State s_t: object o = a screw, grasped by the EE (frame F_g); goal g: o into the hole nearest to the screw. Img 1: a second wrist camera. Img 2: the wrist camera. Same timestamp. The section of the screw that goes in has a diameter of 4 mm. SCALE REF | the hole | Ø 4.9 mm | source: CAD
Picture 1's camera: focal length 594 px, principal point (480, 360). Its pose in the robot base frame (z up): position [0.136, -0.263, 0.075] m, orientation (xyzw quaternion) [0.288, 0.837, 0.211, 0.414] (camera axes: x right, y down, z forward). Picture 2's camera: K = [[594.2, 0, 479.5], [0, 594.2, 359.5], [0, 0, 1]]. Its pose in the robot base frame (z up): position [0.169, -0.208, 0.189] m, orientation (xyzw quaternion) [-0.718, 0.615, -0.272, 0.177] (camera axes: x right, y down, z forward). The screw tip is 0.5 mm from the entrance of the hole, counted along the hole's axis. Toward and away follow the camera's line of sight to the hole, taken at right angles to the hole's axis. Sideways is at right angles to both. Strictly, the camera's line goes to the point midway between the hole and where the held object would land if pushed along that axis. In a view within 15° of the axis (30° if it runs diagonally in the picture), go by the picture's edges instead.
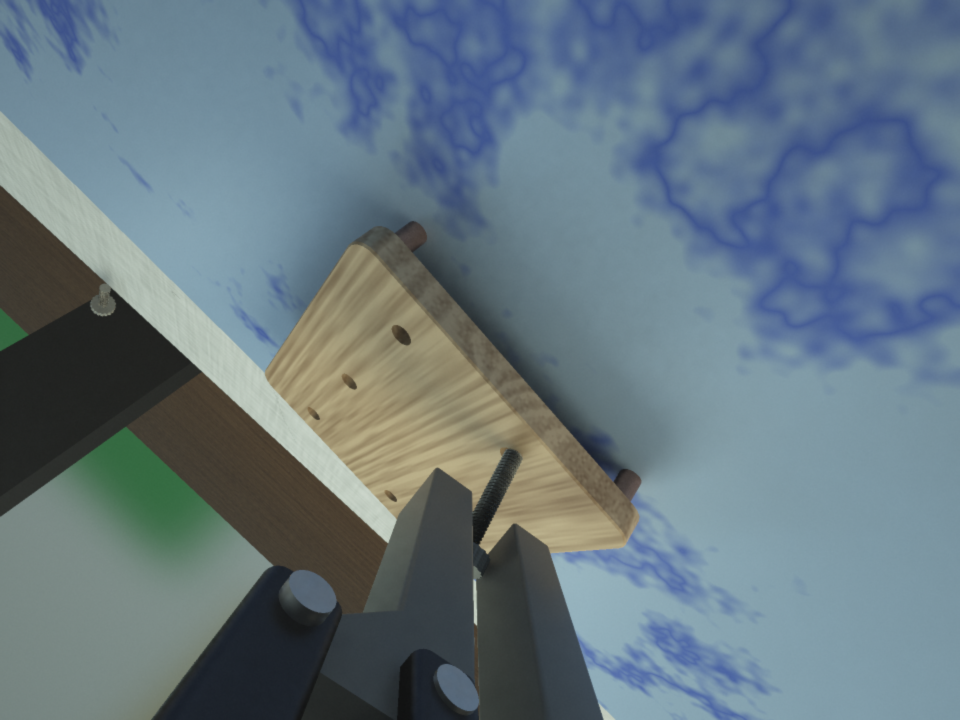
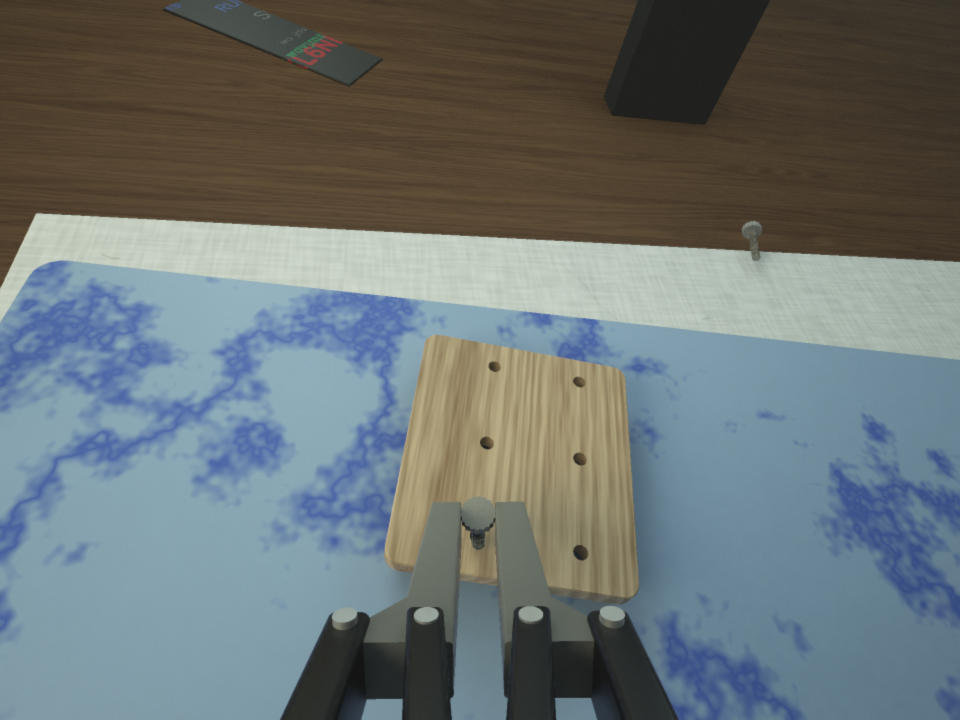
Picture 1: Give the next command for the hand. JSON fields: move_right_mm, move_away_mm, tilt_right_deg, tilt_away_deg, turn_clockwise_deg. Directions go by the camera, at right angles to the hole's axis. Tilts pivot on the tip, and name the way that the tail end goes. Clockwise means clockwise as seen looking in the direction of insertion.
{"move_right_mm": -0.4, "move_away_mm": 2.5, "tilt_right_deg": -10, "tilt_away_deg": -2, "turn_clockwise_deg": 0}
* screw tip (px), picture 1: (514, 454)
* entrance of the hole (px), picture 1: (509, 456)
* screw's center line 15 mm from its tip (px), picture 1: (480, 519)
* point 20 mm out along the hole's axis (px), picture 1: (450, 531)
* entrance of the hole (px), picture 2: (477, 536)
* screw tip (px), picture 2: (478, 543)
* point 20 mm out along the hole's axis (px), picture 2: (489, 510)
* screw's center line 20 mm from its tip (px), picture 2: (478, 518)
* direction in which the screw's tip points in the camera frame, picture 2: [0.00, 0.59, 0.80]
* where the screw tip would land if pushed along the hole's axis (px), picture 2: (477, 544)
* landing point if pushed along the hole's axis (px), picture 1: (515, 452)
